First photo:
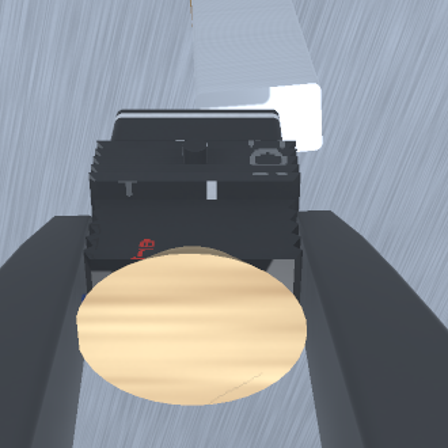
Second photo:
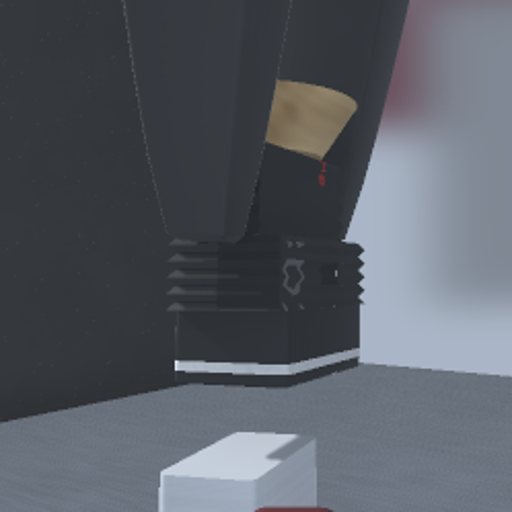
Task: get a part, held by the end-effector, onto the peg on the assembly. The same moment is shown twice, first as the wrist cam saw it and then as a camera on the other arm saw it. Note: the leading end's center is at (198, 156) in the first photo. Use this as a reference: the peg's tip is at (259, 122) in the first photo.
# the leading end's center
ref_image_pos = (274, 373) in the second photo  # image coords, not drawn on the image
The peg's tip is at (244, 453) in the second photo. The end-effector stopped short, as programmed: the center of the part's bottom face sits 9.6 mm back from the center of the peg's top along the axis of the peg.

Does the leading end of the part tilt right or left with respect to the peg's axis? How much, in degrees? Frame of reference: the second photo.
1.1° left

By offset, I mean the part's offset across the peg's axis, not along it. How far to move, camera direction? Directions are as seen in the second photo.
11.1 mm toward the camera.

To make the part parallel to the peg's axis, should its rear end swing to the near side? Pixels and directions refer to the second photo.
Yes

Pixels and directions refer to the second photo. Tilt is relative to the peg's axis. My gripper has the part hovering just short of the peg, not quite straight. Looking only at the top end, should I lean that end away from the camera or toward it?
Toward the camera.

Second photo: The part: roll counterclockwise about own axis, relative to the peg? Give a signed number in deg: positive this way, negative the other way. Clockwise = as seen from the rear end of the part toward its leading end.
-4.5
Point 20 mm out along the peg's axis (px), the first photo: (269, 178)
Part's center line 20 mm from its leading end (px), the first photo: (195, 220)
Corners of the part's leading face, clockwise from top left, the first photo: (115, 108), (279, 108), (276, 201), (121, 201)
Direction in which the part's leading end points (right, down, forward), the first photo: [0.00, -0.47, 0.89]
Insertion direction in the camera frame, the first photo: [-0.04, -0.46, 0.89]
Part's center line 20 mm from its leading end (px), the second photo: (276, 252)
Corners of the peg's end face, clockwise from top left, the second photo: (155, 474), (236, 431), (318, 435), (254, 481)
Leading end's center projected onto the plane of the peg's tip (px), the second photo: (274, 433)
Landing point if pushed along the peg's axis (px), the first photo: (197, 130)

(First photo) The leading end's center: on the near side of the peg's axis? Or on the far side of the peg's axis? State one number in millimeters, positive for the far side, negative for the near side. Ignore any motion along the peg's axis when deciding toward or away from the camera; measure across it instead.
0.3
